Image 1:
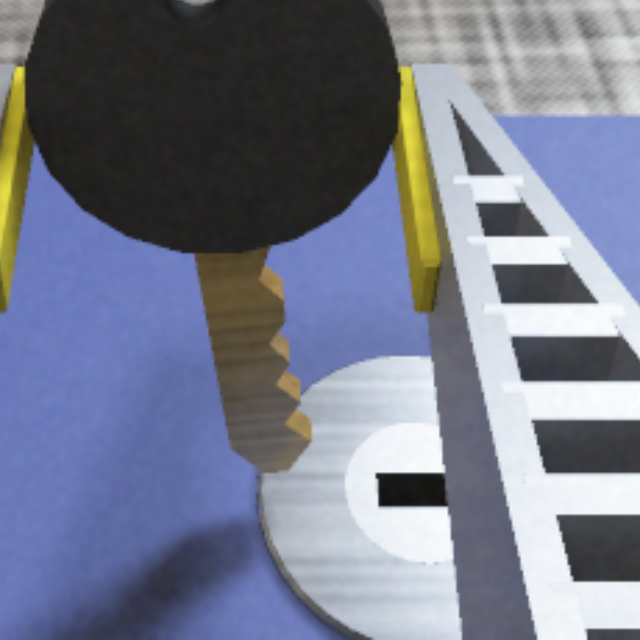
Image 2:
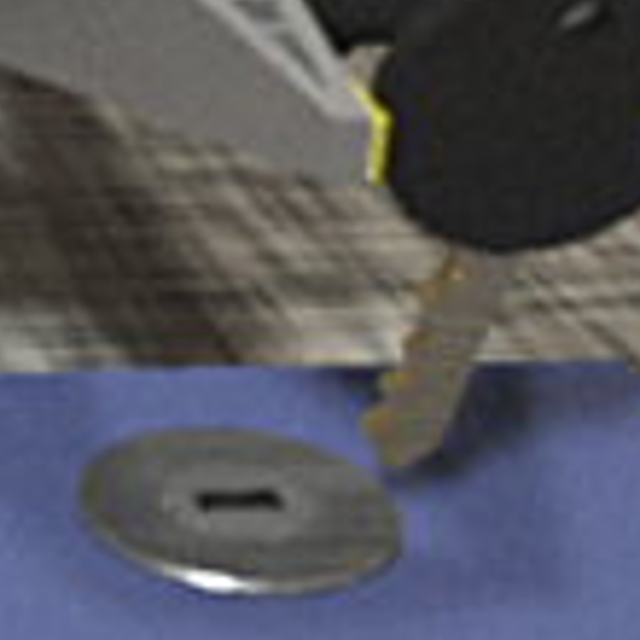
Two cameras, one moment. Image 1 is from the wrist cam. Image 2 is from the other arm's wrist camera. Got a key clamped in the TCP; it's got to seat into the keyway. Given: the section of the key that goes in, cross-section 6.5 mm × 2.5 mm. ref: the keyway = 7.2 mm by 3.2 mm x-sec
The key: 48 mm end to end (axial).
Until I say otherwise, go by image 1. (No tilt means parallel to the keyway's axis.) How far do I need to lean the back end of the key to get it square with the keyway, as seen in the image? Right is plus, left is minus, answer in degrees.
10°
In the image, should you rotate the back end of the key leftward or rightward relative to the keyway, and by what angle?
Rightward, 10°
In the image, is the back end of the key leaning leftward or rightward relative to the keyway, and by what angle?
Leftward, 10°
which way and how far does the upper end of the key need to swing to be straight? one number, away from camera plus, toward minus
-11°
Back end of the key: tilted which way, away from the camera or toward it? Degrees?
Away from the camera, 11°
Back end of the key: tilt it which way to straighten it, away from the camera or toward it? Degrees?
Toward the camera, 11°
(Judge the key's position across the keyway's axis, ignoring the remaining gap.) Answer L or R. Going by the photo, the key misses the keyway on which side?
L
